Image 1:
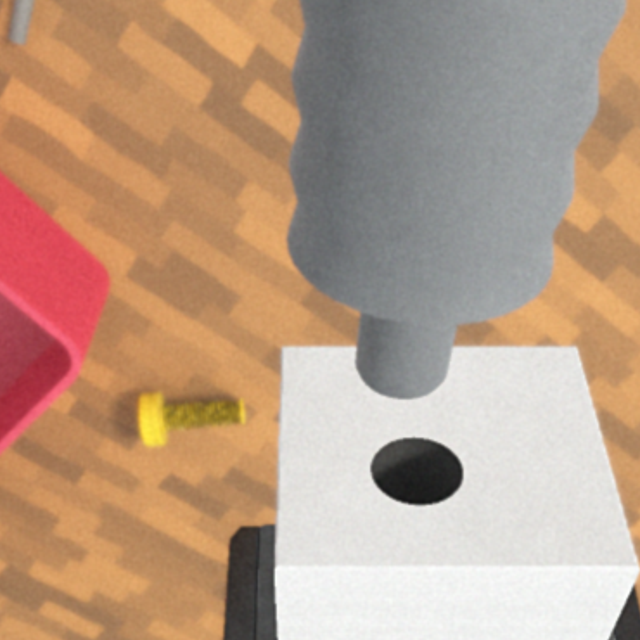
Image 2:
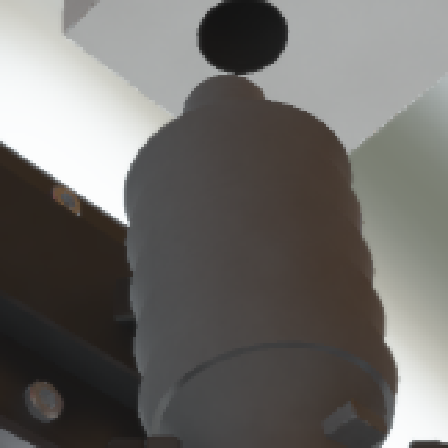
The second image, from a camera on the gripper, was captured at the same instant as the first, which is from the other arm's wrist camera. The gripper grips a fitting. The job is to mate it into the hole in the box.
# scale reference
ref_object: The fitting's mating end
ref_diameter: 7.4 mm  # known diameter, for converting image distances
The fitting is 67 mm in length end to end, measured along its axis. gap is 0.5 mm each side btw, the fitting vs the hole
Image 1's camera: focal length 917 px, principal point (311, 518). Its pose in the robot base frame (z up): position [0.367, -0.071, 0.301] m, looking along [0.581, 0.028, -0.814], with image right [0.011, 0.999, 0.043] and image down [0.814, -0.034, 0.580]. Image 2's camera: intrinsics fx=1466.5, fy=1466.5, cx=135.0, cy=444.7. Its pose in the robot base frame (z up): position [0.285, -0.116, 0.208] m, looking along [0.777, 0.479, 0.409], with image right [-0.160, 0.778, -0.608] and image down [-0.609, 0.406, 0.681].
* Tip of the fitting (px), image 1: (400, 372)
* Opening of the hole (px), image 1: (417, 470)
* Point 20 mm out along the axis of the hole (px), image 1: (441, 283)
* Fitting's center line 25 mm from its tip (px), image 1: (450, 38)
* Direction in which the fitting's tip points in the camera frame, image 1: [-0.05, 0.66, 0.75]
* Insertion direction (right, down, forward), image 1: [0.00, 0.64, 0.77]
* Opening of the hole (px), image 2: (242, 36)
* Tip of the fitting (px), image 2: (224, 106)
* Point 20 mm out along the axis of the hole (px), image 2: (254, 176)
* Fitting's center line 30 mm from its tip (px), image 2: (262, 360)
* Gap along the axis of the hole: 12.1 mm
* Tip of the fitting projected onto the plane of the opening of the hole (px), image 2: (219, 25)
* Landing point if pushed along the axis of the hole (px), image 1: (390, 475)

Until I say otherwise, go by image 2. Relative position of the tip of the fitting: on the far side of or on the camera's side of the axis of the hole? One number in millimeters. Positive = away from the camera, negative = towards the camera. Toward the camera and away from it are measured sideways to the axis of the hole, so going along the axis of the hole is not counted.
-1.4

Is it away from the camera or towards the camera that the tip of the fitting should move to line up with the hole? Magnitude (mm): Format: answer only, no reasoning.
Away, 1.4 mm

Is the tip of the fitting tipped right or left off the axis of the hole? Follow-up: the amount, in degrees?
Left, 3.1°

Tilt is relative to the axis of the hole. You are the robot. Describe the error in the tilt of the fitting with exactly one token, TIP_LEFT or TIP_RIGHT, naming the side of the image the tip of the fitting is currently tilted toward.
TIP_LEFT

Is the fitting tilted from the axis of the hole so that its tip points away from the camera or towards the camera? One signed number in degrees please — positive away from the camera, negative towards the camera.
-0.7

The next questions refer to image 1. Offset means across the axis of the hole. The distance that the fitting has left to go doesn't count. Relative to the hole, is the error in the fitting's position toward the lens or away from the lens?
Toward the lens

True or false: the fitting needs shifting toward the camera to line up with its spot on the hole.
False
